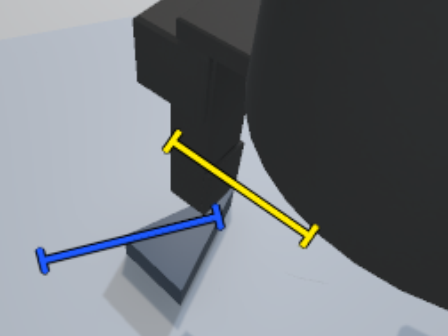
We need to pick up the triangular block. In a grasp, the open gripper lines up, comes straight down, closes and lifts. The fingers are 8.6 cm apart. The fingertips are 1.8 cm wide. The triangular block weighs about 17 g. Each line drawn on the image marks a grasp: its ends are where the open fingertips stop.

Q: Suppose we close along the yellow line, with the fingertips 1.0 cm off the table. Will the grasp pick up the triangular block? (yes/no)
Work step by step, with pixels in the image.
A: Open fingertips: (172, 141) and (309, 236)
Way in: clear.
The fingers overlap it by 0.8 cm from their tips.
Width at the pads: 0.1 cm
Once gripped, the pads press on it about 20° from head-on.
Weight: about 17 g
Center of mass: (180, 244), 3.6 cm horizontally from the middle of where it's gripped
The pads can hold that.
Answer: yes
